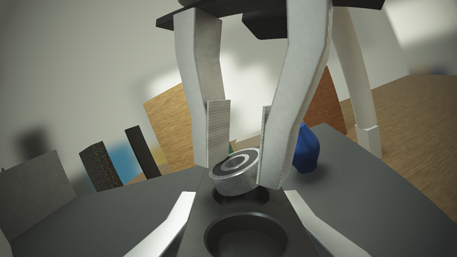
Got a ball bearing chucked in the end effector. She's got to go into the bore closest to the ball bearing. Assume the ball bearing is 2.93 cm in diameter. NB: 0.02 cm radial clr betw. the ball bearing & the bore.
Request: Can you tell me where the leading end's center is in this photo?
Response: (242, 178)

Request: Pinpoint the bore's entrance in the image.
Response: (241, 192)

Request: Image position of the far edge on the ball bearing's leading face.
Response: (241, 166)

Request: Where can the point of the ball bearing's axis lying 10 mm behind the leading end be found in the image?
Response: (235, 162)

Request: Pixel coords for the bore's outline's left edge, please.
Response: (213, 191)

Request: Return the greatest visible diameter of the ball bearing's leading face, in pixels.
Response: 56 px

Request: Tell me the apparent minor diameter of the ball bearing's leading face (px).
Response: 26 px

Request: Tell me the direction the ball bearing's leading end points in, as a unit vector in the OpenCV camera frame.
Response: [0.40, 0.90, 0.19]

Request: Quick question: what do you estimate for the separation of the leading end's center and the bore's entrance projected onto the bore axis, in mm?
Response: 7.1 mm

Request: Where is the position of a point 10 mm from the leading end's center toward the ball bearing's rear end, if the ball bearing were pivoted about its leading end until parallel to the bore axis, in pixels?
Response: (242, 160)

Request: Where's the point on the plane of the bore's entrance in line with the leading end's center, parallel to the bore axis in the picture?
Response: (242, 190)

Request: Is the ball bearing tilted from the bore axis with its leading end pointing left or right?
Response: right

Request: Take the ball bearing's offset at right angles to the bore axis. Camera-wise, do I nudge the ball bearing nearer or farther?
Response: nearer

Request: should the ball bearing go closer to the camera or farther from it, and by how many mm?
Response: closer to the camera, 2.6 mm

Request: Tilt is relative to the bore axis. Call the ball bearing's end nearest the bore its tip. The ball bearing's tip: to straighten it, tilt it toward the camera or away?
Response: Toward, by 5°.

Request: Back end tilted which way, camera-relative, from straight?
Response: Toward the camera.

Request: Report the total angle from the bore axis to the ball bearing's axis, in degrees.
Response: 23 degrees
